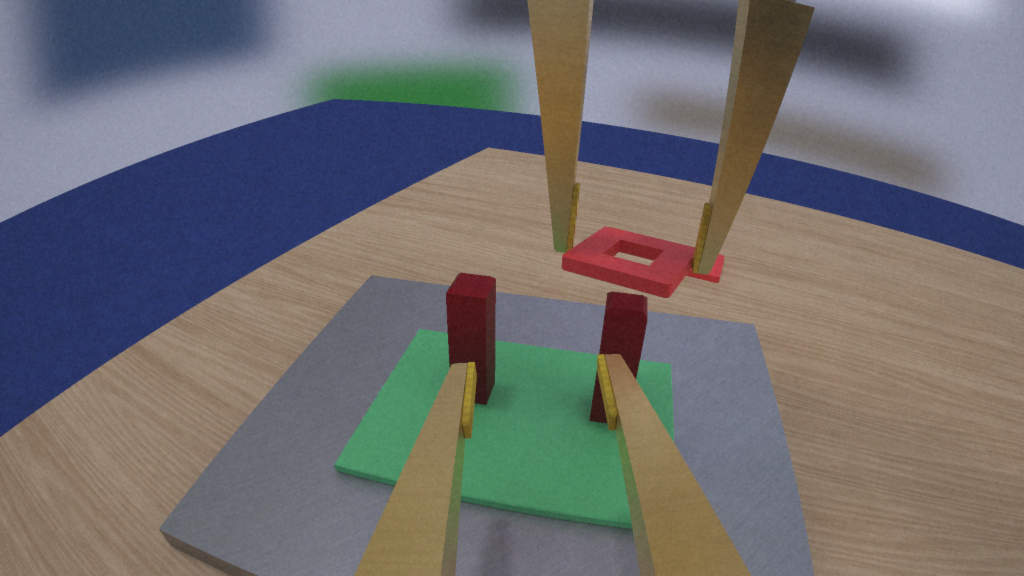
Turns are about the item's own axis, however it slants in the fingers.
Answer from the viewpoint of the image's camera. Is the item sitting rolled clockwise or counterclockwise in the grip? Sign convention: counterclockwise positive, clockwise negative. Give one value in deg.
-20

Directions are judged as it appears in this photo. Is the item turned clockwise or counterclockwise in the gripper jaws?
clockwise

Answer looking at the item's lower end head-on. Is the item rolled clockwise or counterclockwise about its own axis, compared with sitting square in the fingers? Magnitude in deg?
counterclockwise, 20°

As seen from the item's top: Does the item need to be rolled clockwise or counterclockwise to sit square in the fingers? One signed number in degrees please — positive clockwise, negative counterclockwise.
-20
